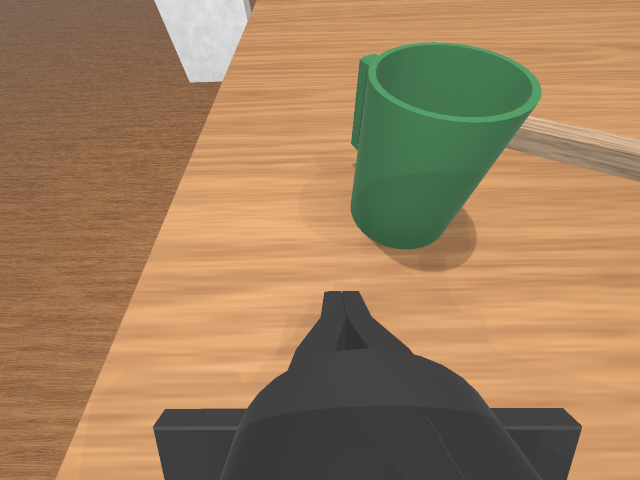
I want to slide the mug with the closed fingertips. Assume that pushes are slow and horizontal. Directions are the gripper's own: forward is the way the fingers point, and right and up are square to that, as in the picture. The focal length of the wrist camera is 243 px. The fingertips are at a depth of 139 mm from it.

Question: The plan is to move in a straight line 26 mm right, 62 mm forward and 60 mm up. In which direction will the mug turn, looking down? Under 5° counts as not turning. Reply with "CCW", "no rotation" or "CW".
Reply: CW

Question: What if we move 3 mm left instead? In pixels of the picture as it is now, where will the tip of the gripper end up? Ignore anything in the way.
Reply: (336, 307)
